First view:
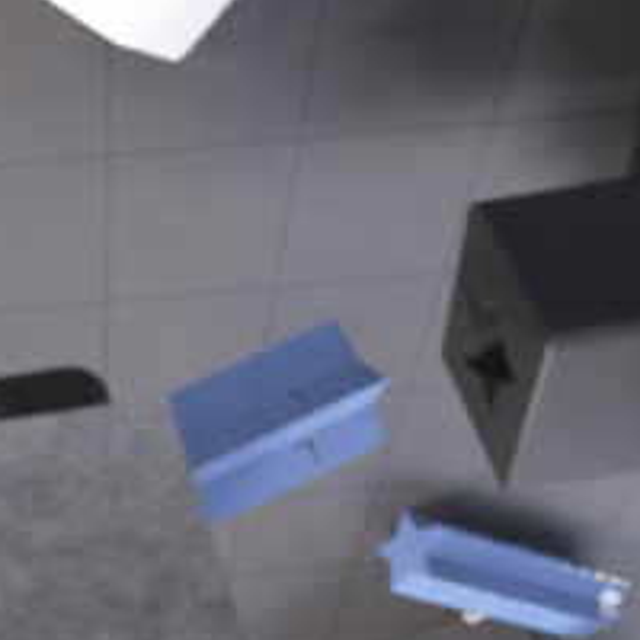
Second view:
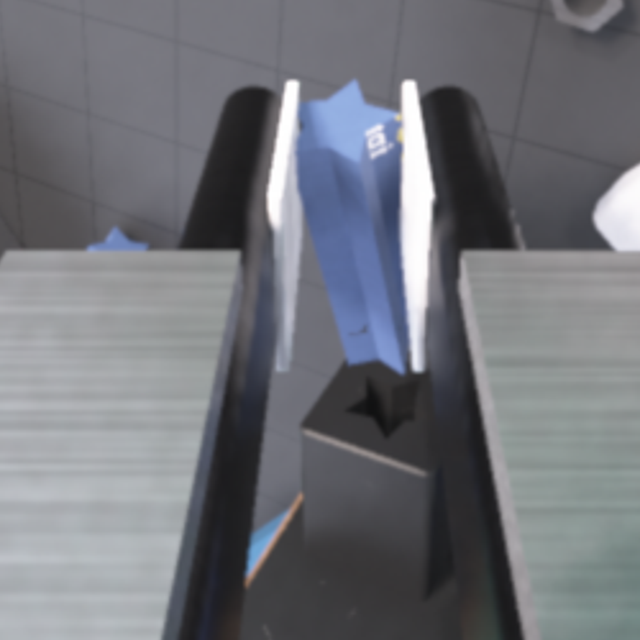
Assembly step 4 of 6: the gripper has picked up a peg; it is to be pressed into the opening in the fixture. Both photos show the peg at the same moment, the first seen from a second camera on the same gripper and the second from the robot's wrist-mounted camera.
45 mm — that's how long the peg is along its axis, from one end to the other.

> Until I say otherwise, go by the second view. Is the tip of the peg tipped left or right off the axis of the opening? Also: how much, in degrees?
right, 8°
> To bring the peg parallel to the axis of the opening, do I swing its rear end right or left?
right
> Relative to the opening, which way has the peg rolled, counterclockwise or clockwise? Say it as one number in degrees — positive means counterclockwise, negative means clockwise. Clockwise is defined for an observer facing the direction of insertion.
25
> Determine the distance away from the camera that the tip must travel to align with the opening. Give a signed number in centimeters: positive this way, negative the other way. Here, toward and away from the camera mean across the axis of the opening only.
0.06
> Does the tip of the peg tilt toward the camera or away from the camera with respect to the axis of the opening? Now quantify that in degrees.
away, 20°
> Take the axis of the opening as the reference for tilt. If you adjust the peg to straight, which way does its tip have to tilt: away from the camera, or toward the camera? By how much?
Toward the camera, 20 degrees
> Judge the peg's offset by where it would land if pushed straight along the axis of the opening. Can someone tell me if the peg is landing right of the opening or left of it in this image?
It's landing left of it.
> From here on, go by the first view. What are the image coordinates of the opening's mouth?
[487, 349]
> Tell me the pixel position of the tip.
[350, 380]
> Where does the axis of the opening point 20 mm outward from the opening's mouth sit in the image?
[287, 380]
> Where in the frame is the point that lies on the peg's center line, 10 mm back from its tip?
[265, 420]
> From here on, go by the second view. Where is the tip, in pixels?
[386, 335]
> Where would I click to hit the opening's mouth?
[390, 404]
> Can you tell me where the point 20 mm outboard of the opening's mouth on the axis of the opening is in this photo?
[392, 299]
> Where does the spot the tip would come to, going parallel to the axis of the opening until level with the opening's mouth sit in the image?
[384, 406]
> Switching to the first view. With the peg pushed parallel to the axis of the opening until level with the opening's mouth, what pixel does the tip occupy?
[488, 359]
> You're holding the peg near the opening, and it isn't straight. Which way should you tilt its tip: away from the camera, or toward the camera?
toward
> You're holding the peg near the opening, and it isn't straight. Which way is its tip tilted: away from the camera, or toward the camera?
away
